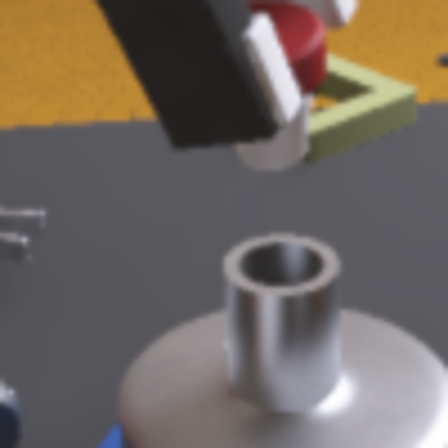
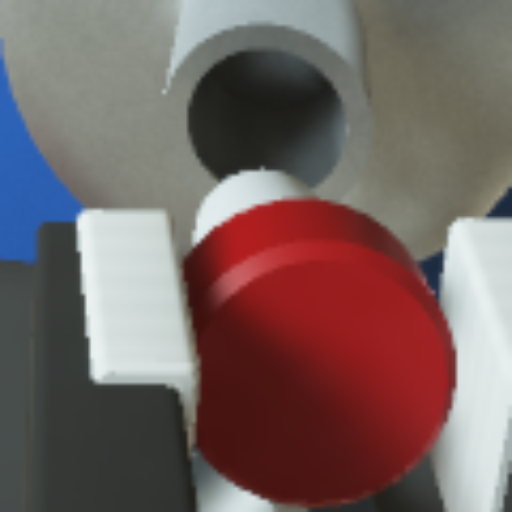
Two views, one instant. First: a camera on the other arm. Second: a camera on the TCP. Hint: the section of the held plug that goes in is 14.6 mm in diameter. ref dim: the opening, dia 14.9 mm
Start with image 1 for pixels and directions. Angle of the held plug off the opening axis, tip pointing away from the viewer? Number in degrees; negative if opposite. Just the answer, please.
10.7
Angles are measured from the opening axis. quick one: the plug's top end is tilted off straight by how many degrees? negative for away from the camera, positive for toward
+10.7°
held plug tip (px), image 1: (272, 150)
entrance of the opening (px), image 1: (280, 264)
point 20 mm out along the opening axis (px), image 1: (277, 159)
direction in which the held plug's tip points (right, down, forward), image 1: [0.16, 0.82, 0.55]
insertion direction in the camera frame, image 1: [0.07, 0.92, 0.39]
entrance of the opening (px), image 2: (266, 124)
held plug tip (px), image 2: (261, 232)
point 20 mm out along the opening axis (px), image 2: (261, 216)
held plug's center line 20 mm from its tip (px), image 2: (309, 357)
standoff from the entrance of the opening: 21.5 mm
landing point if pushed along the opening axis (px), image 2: (266, 131)
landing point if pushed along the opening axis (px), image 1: (276, 263)
